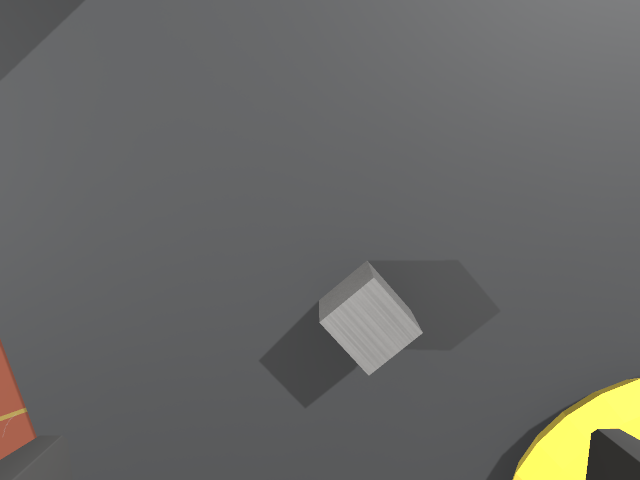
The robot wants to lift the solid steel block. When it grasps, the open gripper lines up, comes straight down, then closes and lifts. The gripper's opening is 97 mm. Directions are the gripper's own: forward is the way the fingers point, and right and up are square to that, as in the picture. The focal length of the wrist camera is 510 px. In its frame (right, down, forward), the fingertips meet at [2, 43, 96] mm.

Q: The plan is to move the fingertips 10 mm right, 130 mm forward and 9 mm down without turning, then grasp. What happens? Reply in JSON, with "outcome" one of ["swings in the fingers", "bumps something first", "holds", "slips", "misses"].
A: {"outcome": "holds"}
